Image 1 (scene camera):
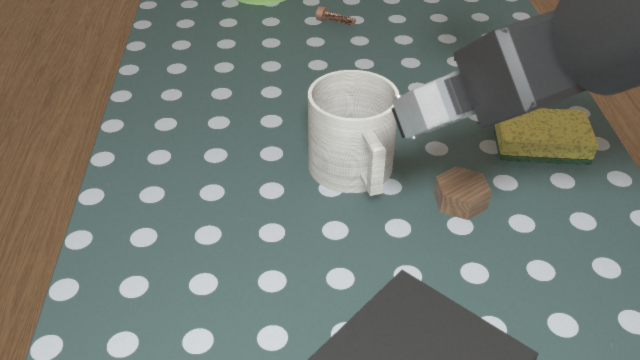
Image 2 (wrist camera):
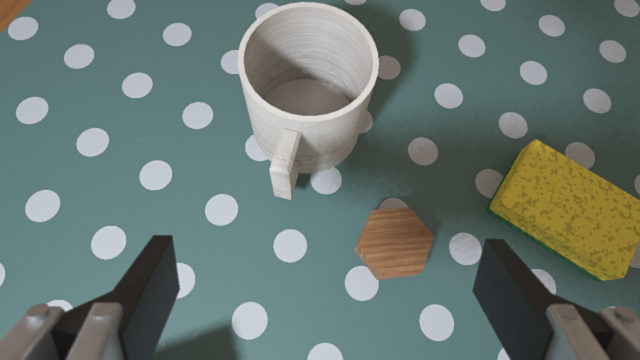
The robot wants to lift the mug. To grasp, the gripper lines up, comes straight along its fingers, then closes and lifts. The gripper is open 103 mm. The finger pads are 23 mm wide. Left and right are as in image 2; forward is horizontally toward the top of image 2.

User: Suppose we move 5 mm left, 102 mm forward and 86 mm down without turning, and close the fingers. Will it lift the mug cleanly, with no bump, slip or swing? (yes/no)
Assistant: yes

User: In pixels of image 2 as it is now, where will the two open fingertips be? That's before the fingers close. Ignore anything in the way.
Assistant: (227, 115) and (393, 119)
